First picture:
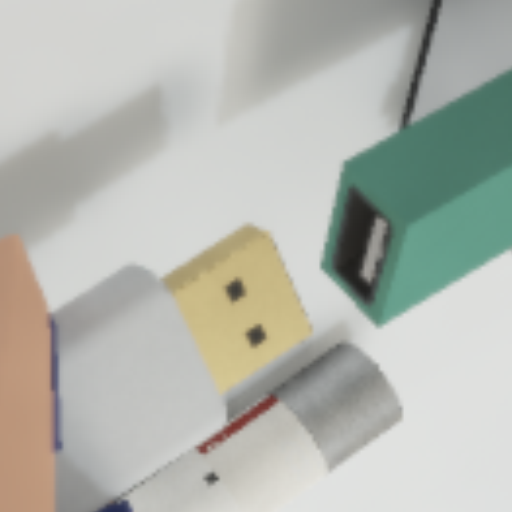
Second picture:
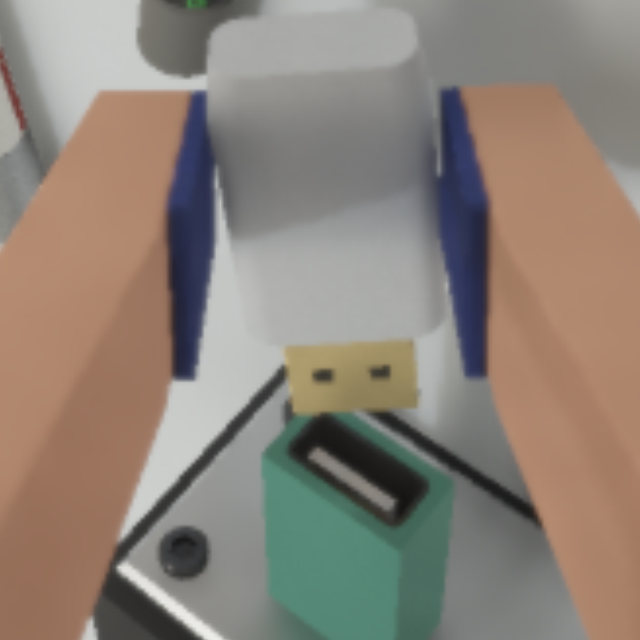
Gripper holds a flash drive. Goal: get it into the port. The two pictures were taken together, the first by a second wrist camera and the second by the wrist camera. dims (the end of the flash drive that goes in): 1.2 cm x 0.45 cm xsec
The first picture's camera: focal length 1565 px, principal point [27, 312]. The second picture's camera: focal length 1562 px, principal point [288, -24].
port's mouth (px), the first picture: [361, 247]
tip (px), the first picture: [281, 277]
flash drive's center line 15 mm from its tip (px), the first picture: [156, 358]
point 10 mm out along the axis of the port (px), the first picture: [279, 295]
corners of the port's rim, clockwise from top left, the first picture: [353, 189], [389, 225], [368, 303], [335, 268]
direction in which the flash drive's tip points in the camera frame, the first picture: [0.83, -0.52, 0.20]
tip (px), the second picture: [356, 393]
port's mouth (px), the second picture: [357, 467]
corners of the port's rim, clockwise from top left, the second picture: [322, 414], [426, 485], [395, 524], [290, 450]
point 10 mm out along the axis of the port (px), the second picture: [359, 409]
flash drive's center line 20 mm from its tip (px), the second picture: [337, 249]
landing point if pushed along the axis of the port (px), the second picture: [355, 435]
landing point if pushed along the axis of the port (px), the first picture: [340, 243]

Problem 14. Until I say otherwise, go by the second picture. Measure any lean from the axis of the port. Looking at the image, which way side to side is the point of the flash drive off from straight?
Right

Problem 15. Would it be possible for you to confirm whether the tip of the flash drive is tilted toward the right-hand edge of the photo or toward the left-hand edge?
It is tilted toward the right-hand edge.

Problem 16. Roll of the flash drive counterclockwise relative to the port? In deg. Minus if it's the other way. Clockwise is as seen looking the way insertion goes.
37.9

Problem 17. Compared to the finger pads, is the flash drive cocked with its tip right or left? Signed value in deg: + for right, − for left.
4.6

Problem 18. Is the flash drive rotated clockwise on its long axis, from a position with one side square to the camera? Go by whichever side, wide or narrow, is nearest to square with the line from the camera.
yes

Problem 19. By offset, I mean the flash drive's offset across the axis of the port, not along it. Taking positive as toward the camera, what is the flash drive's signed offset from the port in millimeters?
-3.5 mm

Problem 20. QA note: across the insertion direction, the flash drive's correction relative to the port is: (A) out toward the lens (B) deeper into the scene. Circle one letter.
A

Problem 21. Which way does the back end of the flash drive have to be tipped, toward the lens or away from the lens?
Toward the lens

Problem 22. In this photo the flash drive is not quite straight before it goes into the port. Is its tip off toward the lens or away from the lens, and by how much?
Toward the lens, 3.8°

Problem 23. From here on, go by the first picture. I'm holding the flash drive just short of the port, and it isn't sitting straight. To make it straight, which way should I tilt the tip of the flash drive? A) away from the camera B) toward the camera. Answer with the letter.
A

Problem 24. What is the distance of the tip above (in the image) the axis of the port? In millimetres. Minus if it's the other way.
1.4

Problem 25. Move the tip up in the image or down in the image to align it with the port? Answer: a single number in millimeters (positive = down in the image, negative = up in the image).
1.4
